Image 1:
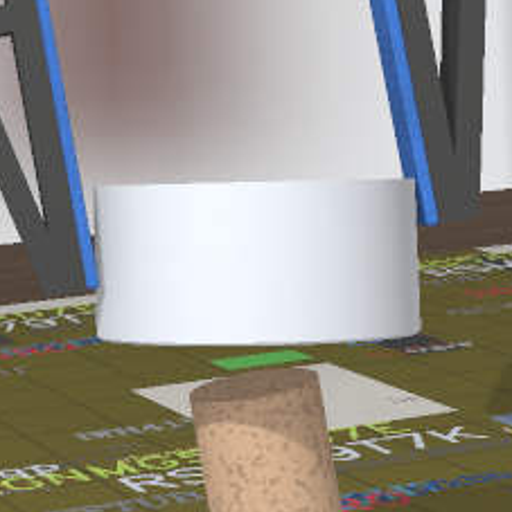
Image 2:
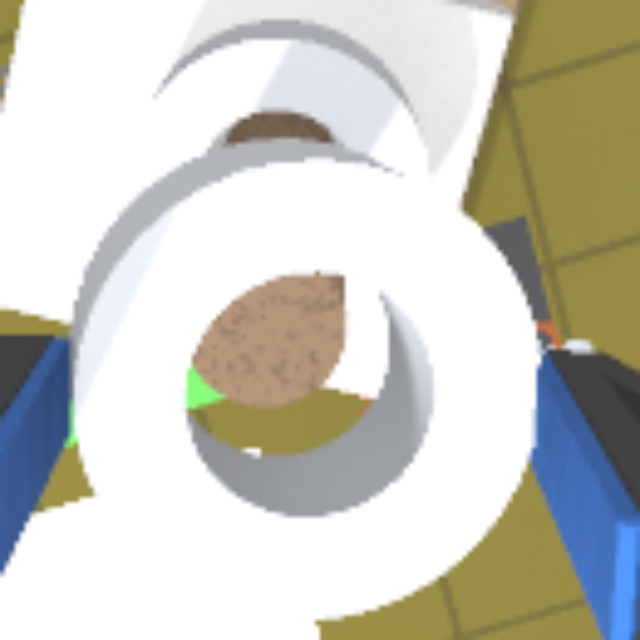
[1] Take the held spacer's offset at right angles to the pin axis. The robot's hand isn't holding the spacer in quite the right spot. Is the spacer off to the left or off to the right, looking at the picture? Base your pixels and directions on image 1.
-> It's off to the right.
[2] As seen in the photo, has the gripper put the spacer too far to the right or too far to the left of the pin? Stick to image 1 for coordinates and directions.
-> It has put it too far to the right.
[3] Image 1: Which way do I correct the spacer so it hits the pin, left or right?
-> left
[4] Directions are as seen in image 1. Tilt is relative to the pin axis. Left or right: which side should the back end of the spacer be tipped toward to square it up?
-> Left
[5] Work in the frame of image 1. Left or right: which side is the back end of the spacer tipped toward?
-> Right
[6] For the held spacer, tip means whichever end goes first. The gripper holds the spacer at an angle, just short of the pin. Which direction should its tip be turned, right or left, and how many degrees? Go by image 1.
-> Right, 8 degrees
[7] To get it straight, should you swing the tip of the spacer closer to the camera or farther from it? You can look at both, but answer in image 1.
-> farther
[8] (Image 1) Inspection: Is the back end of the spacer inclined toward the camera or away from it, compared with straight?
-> The back end is inclined 7° away from the camera.
